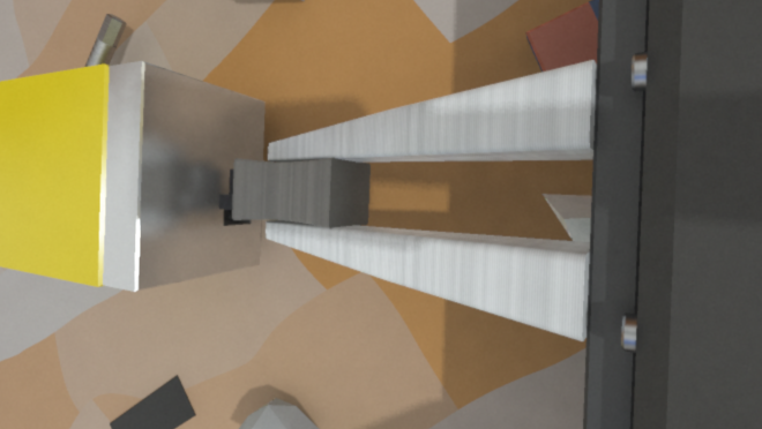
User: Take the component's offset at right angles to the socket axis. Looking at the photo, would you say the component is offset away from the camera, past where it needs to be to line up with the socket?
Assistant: No
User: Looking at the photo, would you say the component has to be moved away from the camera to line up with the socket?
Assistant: Yes
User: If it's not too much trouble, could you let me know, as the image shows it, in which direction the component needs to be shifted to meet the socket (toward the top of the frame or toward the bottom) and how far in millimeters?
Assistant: Toward the bottom of the frame, 4 mm
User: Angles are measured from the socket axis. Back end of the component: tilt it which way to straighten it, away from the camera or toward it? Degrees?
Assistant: Away from the camera, 3°
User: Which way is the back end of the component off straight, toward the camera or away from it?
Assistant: Toward the camera, by 3°.
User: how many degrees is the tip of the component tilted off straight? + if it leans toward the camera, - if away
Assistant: -3°
